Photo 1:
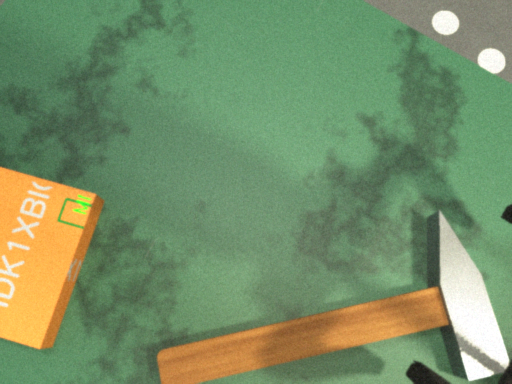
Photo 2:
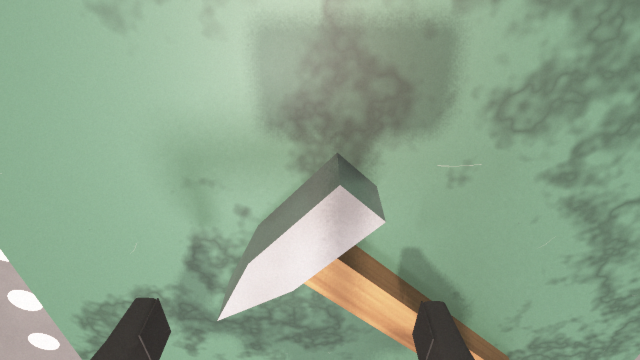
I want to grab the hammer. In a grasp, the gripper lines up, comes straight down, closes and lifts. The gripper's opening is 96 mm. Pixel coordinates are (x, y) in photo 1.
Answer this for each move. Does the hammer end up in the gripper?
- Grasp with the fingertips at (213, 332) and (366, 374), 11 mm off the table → No
